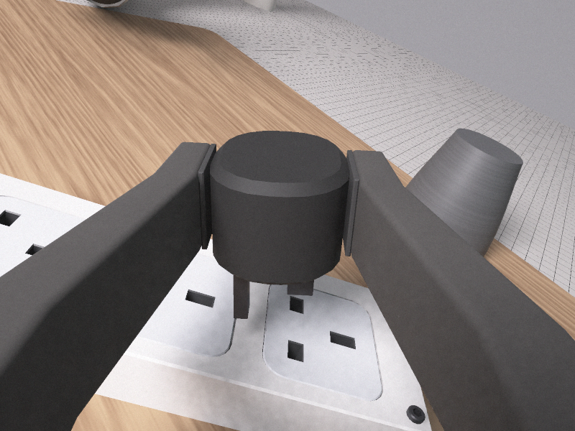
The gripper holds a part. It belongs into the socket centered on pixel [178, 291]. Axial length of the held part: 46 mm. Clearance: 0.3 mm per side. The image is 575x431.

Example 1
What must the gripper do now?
Tilt the part's tail end 18° right, pivoting on its tip. Shift the part 29 mm left and 1 mm away from the camera. Then push it straight in.
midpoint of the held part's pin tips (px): [275, 291]
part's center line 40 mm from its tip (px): [280, 174]
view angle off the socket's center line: 48°
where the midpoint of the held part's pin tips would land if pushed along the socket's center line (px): [261, 324]
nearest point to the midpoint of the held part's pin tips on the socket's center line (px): [189, 257]
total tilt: 18°
